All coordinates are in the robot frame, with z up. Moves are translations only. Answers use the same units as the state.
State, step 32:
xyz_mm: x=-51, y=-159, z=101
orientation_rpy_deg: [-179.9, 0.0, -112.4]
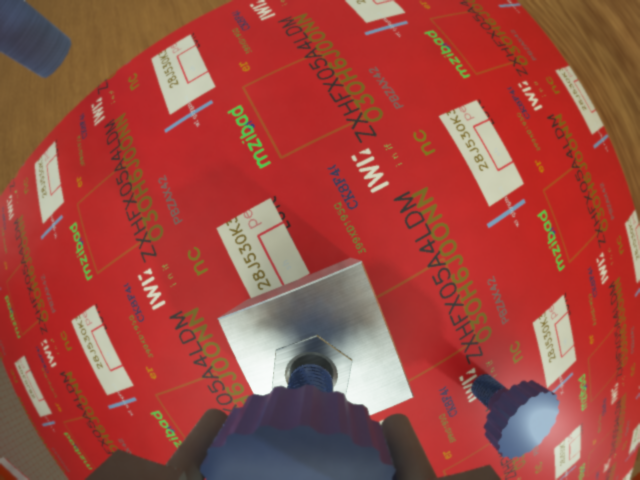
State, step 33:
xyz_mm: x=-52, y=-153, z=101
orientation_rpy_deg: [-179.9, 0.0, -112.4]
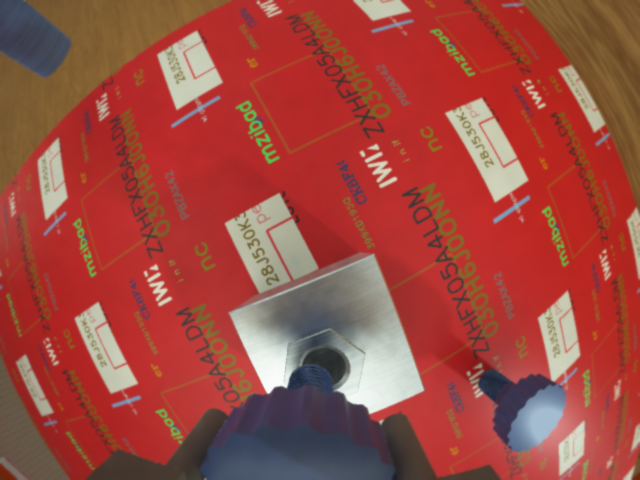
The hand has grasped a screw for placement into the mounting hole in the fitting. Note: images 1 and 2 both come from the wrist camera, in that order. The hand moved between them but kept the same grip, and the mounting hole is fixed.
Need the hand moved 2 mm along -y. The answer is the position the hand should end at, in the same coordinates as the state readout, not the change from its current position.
x=-52, y=-155, z=101
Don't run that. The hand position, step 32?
x=-51, y=-159, z=101
